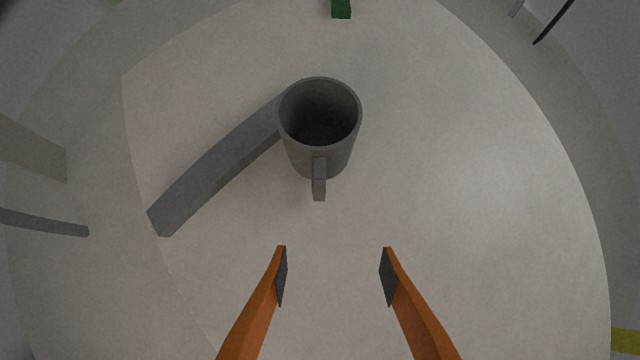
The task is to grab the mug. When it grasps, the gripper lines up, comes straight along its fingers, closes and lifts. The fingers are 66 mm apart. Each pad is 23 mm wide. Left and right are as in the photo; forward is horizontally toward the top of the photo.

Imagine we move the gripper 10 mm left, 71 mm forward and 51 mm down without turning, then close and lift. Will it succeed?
Yes

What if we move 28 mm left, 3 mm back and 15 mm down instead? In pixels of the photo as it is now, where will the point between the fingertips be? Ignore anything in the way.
[295, 261]

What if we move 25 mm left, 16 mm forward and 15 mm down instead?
[300, 237]
